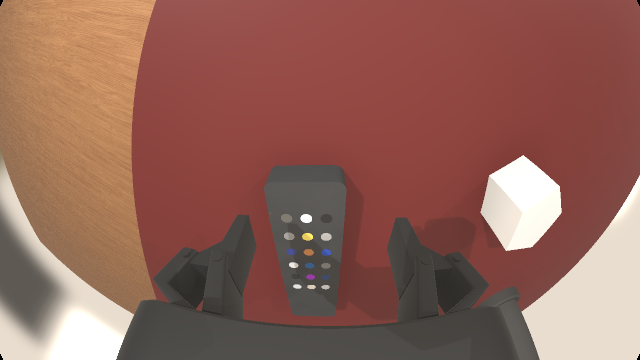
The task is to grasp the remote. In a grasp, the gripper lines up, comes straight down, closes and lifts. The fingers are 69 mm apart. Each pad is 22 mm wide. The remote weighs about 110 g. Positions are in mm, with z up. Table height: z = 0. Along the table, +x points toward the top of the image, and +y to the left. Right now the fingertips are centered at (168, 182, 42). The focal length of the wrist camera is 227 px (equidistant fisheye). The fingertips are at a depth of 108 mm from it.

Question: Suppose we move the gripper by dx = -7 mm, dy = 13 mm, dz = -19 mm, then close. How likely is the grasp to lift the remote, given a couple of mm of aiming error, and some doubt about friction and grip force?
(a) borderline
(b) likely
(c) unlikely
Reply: c

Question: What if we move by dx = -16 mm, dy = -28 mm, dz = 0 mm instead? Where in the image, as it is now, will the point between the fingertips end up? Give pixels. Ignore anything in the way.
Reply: (373, 254)
